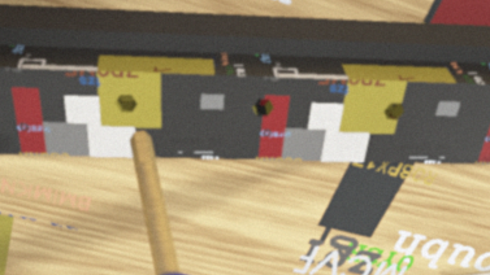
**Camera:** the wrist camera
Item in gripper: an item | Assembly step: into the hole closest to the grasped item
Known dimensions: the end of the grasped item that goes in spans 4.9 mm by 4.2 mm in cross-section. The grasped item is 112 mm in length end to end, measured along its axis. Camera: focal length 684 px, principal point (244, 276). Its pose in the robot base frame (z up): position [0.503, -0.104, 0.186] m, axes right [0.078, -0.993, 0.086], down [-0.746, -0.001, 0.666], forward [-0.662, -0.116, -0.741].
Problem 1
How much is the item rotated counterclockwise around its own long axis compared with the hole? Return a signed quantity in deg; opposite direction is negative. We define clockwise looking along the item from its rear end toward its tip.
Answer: 4

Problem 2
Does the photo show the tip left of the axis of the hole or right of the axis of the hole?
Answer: Right

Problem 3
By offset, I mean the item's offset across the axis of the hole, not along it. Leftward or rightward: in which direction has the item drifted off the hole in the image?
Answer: Rightward

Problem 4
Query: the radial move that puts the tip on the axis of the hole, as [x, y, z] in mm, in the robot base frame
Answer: [-2.1, 3.9, 0.0]

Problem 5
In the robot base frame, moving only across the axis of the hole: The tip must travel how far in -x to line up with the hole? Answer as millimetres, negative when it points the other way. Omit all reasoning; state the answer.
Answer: 2.1

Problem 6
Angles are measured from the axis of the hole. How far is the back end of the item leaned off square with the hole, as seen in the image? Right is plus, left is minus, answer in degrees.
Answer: 10°

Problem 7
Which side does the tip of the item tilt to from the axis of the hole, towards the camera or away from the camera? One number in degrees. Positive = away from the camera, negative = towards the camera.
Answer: -11

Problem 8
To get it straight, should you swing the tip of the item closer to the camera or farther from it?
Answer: farther

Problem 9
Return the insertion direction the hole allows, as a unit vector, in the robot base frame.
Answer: [0.00, 0.00, -1.00]

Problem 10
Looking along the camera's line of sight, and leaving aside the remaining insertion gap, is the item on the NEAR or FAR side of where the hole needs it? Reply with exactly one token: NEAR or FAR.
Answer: NEAR
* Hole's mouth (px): (126, 103)
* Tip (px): (139, 137)
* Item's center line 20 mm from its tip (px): (153, 202)
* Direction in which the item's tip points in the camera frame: [-0.23, -0.79, 0.57]
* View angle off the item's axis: 42 degrees
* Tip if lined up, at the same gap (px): (122, 145)
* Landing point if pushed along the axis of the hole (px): (142, 96)
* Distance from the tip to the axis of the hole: 4.5 mm
